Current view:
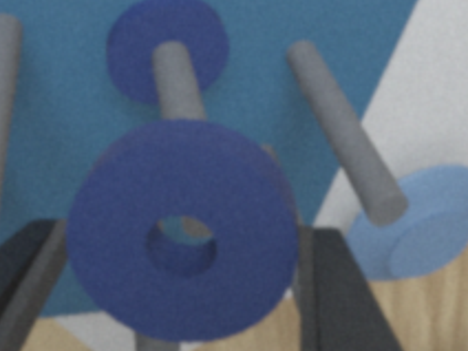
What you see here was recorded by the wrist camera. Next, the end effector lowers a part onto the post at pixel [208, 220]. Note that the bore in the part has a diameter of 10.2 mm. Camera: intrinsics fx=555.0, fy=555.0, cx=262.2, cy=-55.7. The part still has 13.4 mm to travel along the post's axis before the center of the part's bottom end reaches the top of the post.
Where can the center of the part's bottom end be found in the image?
[189, 215]
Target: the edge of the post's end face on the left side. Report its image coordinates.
[183, 228]
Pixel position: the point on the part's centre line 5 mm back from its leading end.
[182, 240]
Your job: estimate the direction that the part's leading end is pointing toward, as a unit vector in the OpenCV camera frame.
[0.05, -0.22, 0.98]
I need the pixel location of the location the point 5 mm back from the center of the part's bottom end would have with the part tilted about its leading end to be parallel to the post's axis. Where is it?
[195, 245]
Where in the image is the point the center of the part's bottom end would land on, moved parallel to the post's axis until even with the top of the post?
[175, 148]
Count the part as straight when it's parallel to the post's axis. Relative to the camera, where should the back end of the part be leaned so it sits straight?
Away from the camera
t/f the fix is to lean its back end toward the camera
false
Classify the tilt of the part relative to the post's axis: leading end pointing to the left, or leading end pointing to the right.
Right
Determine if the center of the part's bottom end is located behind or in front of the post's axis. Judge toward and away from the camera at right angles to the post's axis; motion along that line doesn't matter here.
In front
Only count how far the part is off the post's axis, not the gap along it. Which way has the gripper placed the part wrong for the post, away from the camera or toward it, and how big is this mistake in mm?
Toward the camera, 21 mm.
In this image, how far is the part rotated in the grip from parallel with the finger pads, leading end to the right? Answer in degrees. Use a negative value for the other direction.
0
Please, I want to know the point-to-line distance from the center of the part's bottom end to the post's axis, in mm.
21 mm
